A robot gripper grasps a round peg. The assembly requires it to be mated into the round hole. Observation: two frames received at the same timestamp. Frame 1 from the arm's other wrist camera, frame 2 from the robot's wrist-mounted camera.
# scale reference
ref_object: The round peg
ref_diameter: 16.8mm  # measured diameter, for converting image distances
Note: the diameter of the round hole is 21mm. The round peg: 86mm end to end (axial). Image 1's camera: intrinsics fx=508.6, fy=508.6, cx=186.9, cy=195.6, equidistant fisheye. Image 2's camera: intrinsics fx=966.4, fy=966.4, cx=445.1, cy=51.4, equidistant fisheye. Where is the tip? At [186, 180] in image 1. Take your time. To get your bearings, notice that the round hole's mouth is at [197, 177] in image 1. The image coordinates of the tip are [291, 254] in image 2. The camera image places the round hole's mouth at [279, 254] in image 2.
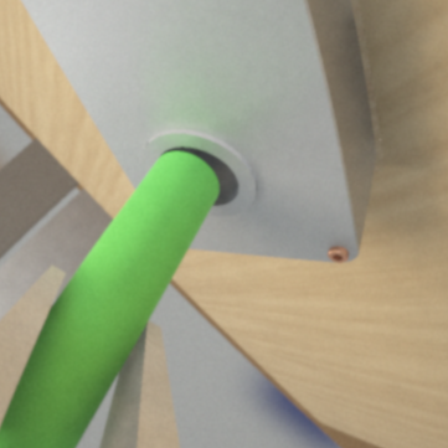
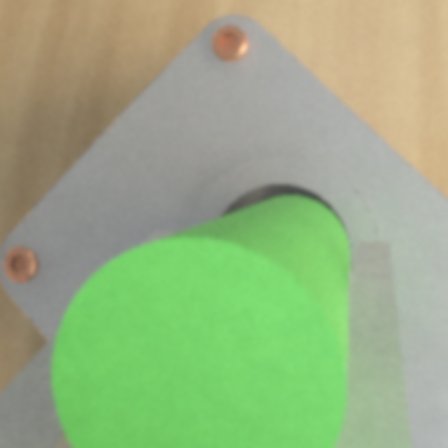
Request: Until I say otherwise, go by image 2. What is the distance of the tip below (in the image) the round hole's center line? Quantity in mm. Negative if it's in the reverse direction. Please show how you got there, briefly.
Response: Tip at [291, 254], round hole at [279, 254]
Gap along the axis ≈ 2.5 mm
Pushed straight in, it lands at [294, 255]
Its miss has a component of 0.3 px down in the image
Scale that way ≈ 6.81 px/mm
Offset = 0.3 / 6.81 = 0.0 mm
So: 0.0
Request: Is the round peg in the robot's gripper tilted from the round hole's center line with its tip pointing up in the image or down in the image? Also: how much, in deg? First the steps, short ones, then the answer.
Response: Tip at [291, 254]
50 mm back along its center line: [257, 301]
If it were straight, that would be at [198, 222]
The difference has a component of 76.4 px down in the image
At about 10.78 px/mm, that's 76.4 / 10.78 = 7.1 mm
Its back end leans asin(7.1 / 50) = 8° that way, so its tip points up in the image
So: Up, 8°
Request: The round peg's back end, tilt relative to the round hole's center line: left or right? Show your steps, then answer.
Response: Tip at [291, 254]
50 mm back along its center line: [257, 301]
If it were straight, that would be at [198, 222]
The difference has a component of 59.1 px right
At about 10.48 px/mm, that's 59.1 / 10.48 = 5.6 mm
Its back end leans asin(5.6 / 50) = 6° that way, so its tip points left
So: Right
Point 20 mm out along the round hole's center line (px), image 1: [166, 244]
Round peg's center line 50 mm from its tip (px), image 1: [78, 348]
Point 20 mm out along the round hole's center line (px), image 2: [249, 245]
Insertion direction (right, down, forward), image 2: [0.02, 0.26, 0.97]
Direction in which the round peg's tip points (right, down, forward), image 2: [-0.10, 0.12, 0.99]
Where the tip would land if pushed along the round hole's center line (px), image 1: [189, 172]
